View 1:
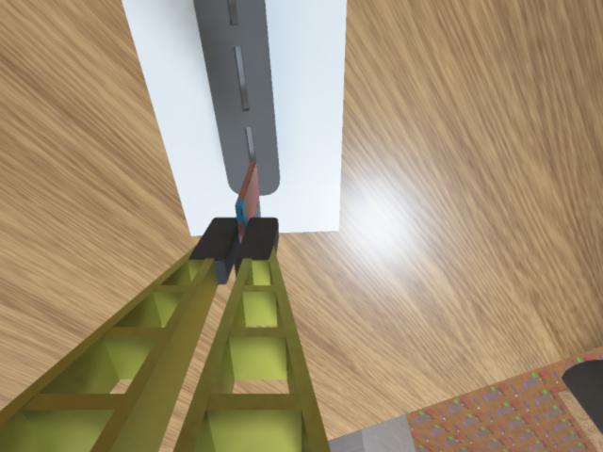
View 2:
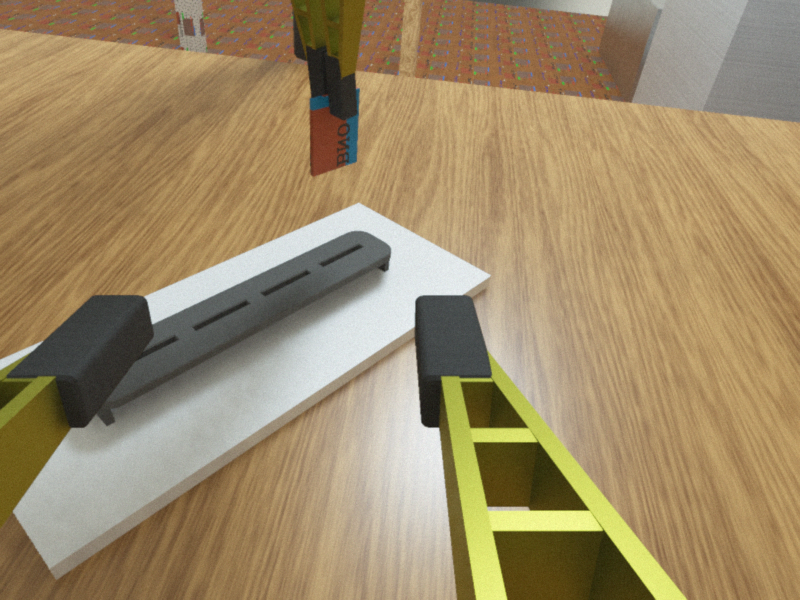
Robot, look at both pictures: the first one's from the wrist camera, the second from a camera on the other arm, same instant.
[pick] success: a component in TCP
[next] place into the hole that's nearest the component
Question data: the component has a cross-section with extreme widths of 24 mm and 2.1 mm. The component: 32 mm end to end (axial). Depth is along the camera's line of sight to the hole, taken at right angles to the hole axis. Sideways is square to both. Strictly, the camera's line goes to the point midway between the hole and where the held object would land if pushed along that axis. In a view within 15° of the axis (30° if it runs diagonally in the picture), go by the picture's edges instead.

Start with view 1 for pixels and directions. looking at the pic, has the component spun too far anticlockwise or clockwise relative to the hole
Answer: clockwise

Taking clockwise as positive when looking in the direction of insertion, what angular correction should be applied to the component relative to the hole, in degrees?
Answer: -2°

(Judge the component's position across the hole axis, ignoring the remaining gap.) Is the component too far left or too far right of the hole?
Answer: right

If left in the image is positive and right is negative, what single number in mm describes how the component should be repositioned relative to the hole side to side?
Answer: +7.0 mm

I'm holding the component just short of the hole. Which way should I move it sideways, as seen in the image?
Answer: Left.
